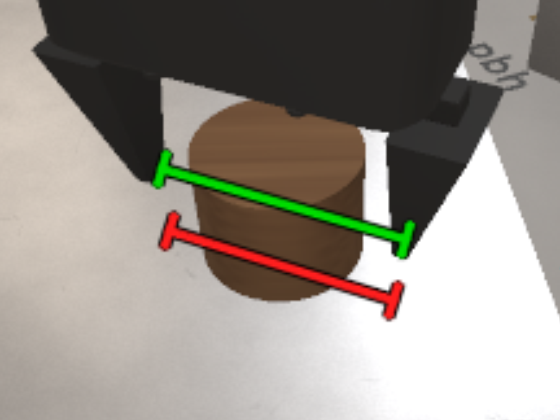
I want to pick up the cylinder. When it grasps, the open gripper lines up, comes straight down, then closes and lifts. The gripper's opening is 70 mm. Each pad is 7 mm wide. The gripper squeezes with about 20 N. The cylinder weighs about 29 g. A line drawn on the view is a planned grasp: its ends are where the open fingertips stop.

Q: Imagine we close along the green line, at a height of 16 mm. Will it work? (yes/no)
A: yes
